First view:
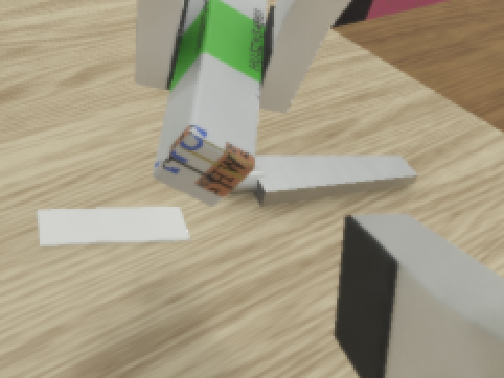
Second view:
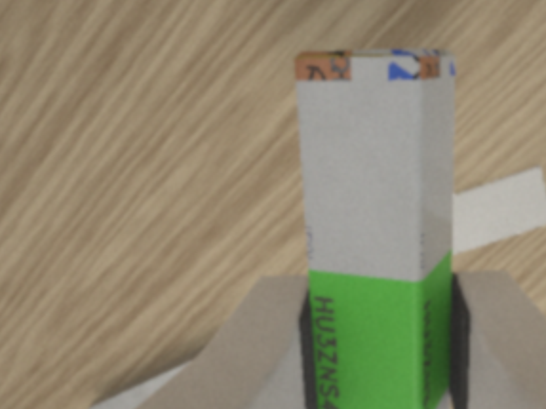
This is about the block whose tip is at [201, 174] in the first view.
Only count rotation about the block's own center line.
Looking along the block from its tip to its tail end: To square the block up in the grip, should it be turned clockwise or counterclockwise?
Counterclockwise
